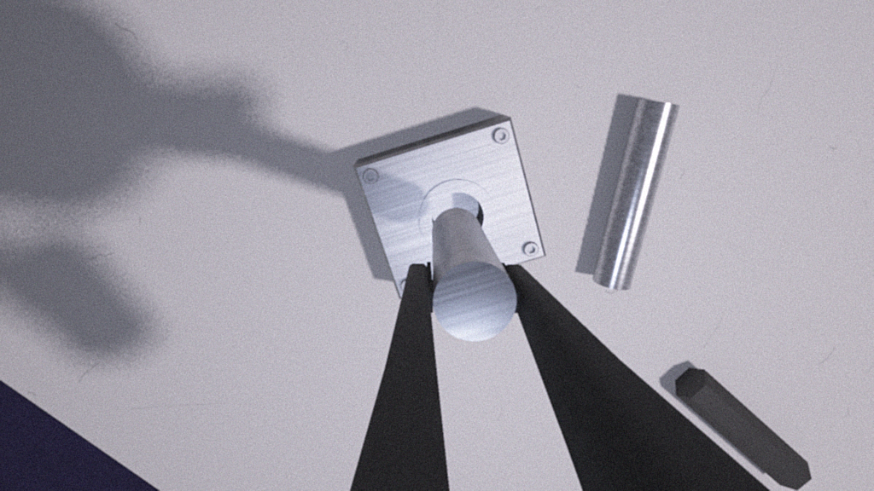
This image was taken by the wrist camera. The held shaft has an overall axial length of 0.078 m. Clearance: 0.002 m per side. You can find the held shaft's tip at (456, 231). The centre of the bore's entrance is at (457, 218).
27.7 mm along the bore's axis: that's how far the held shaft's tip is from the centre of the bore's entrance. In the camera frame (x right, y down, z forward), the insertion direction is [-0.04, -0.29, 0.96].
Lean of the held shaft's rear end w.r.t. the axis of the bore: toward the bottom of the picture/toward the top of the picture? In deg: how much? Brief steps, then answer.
Leading end at (456, 231)
50 mm back along its center line: (465, 267)
If it were straight, that would be at (471, 283)
The difference has a component of 15.9 px toward the top of the picture
At about 3.77 px/mm, that's 15.9 / 3.77 = 4.2 mm
Its rear end leans asin(4.2 / 50) = 5° that way, so its leading end points toward the bottom of the picture
Answer: Up, 5 degrees

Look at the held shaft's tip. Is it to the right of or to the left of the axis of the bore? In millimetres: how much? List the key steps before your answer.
Leading end at (456, 231), bore at (457, 218)
Gap along the axis ≈ 27.7 mm
Pushed straight in, it lands at (450, 213)
Its miss has a component of 7.2 px to the left
Scale that way ≈ 2.56 px/mm
Offset = 7.2 / 2.56 = 2.8 mm
Answer: Left, 2.8 mm

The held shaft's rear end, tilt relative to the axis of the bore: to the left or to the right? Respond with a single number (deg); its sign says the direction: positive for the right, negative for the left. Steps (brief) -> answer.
Leading end at (456, 231)
50 mm back along its center line: (465, 267)
If it were straight, that would be at (471, 283)
The difference has a component of 5.8 px to the left
At about 3.99 px/mm, that's 5.8 / 3.99 = 1.5 mm
Its rear end leans asin(1.5 / 50) = 2° that way, so its leading end points to the right
Answer: -2

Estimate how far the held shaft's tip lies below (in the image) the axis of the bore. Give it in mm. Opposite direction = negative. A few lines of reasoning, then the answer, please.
Leading end at (456, 231), bore at (457, 218)
Gap along the axis ≈ 27.7 mm
Pushed straight in, it lands at (450, 213)
Its miss has a component of 5.0 px toward the top of the picture
Scale that way ≈ 2.49 px/mm
Offset = 5.0 / 2.49 = 2.0 mm
Answer: -2.0
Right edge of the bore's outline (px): (483, 217)
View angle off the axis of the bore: 14 degrees
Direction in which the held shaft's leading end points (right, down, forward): [-0.01, -0.20, 0.98]
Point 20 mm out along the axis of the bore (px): (462, 231)
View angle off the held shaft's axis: 11 degrees
